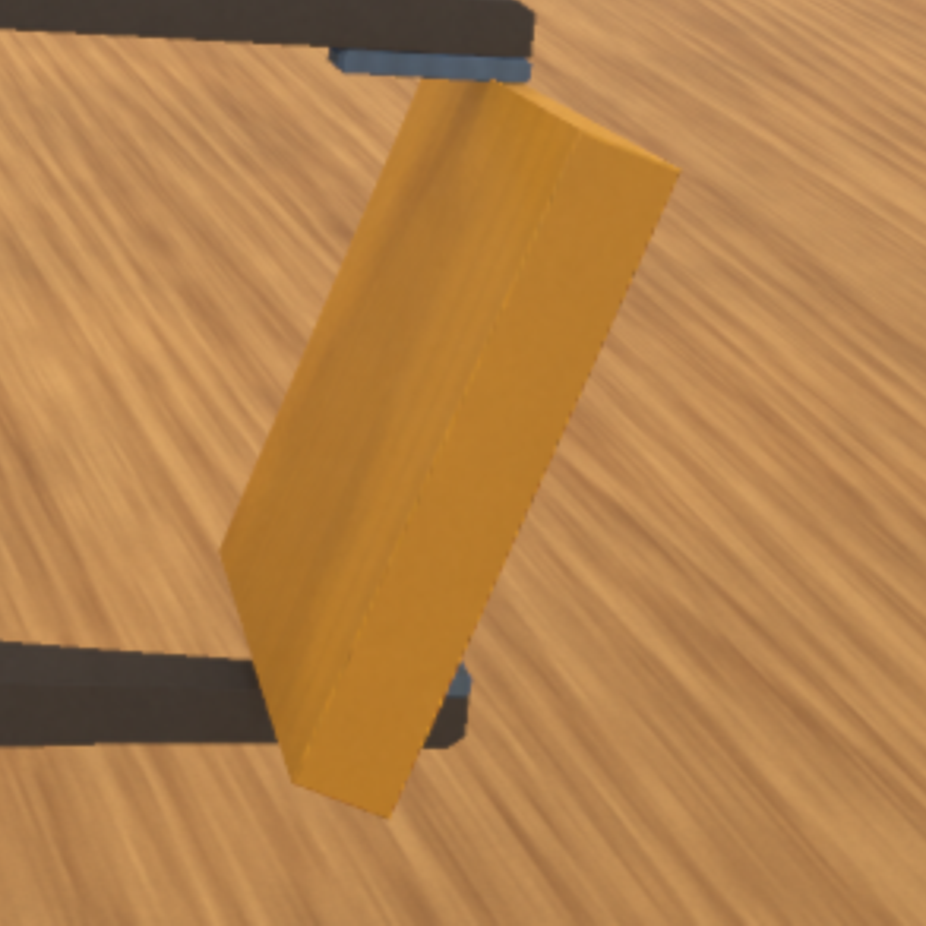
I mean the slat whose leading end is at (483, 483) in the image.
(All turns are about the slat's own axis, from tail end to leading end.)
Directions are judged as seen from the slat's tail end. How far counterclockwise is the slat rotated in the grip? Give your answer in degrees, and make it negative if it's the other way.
18.3
